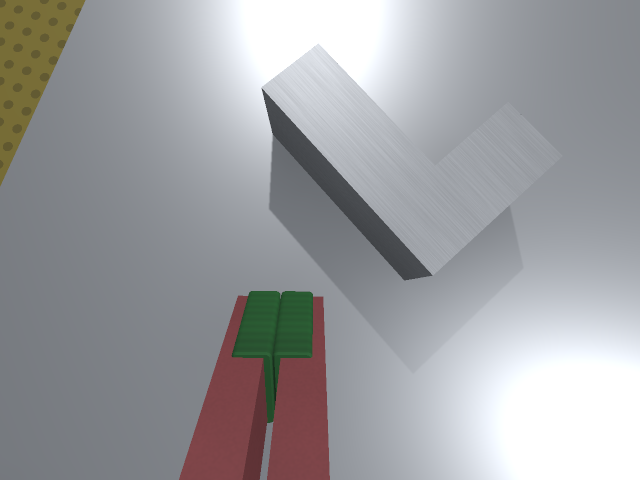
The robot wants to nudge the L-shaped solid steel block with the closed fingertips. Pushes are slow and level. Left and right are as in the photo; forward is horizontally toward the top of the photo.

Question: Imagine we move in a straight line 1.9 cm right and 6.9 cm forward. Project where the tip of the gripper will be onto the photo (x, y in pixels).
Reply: [336, 133]

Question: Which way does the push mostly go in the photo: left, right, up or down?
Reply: up

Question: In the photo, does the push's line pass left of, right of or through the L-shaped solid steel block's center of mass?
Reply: Left of it

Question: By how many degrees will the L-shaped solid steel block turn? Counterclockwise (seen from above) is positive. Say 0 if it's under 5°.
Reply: -34

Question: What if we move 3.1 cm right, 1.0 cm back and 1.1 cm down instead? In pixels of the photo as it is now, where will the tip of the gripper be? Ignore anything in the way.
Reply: [369, 349]

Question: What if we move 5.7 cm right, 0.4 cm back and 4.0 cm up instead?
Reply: [512, 351]

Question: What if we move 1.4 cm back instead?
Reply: [281, 365]

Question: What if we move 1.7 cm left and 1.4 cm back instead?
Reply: [231, 366]
